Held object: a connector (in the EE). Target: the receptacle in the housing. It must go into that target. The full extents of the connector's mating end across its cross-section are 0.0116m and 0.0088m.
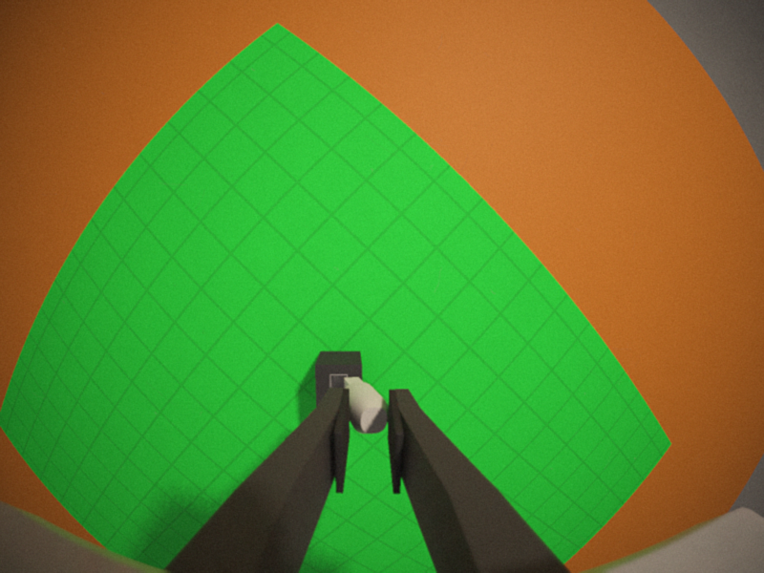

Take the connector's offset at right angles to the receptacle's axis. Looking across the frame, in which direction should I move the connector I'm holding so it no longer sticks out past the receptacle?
To the left.
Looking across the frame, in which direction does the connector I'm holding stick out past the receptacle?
To the right.
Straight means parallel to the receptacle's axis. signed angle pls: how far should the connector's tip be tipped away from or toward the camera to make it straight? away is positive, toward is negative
-3°
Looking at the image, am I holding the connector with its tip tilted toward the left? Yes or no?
Yes
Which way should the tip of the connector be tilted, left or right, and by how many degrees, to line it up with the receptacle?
Right, 11 degrees
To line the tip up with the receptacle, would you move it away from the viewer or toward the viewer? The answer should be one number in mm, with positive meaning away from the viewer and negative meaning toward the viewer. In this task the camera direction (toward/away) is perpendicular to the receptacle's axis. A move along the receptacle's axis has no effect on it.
-0.1
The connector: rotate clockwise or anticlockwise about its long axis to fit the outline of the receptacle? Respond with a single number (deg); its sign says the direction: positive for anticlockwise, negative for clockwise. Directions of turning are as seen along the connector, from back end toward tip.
1
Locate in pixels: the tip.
x=351, y=389
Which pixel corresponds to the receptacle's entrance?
x=338, y=388
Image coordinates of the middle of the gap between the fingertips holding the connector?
x=368, y=414
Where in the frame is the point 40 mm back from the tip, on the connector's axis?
x=373, y=420
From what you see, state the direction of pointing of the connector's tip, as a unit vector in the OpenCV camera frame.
[-0.27, 0.00, 0.96]
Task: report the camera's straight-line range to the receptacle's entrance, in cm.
16.4 cm
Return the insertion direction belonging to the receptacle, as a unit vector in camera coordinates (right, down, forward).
[-0.09, -0.04, 1.00]
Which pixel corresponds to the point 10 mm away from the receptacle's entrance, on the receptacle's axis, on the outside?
x=338, y=395
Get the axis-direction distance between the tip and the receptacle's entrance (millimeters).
1.2 mm
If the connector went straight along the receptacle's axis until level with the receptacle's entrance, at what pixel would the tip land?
x=351, y=388
